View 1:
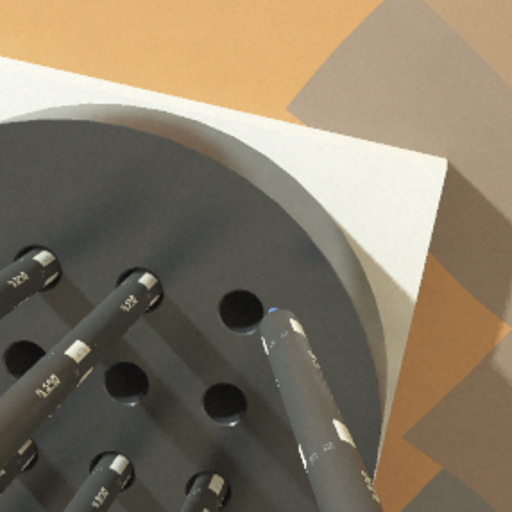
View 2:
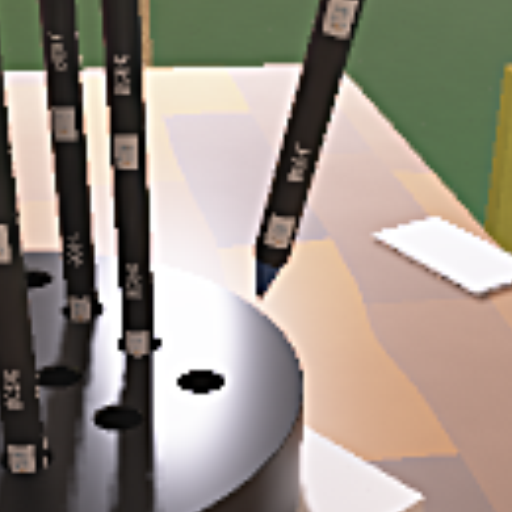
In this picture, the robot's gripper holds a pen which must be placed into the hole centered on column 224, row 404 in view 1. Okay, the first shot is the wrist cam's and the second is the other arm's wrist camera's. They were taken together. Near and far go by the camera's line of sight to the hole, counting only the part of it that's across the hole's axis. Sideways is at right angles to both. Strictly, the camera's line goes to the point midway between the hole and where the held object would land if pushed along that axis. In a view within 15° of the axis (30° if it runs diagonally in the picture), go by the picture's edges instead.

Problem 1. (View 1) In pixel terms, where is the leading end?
(272, 308)
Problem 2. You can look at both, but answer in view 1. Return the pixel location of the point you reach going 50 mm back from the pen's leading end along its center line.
(305, 394)
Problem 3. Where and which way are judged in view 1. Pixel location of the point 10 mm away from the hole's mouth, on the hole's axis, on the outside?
(216, 419)
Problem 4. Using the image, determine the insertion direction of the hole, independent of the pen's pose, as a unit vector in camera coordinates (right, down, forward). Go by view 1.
[0.00, -0.29, 0.96]
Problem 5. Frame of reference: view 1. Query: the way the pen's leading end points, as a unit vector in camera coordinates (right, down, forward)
[-0.27, -0.31, 0.91]
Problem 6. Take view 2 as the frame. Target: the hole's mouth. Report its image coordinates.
(118, 417)
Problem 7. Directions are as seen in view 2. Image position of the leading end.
(258, 300)
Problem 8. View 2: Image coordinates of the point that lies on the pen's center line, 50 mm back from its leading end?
(309, 118)
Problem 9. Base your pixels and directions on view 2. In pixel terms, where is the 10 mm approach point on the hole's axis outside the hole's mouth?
(116, 381)
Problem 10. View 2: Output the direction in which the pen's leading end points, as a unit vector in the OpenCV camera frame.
[-0.27, 0.70, 0.66]
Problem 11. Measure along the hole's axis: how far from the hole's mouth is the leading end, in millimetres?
23 mm
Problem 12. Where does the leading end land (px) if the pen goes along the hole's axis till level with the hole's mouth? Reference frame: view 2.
(258, 382)
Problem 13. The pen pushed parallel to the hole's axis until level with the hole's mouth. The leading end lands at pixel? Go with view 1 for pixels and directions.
(286, 281)
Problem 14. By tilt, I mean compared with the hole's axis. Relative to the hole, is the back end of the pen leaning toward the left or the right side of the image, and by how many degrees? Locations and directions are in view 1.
Toward the right side, 15 degrees
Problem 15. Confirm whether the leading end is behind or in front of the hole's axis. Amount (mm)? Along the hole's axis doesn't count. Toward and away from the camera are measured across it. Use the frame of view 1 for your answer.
in front, 37 mm
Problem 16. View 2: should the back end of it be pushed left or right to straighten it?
left
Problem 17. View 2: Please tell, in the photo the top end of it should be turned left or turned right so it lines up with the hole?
left
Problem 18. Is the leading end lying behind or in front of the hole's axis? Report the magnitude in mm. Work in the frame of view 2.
behind, 15 mm
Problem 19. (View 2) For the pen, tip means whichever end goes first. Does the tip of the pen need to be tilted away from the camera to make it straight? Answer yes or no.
no
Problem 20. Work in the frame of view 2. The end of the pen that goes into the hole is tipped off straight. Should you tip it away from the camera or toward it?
toward
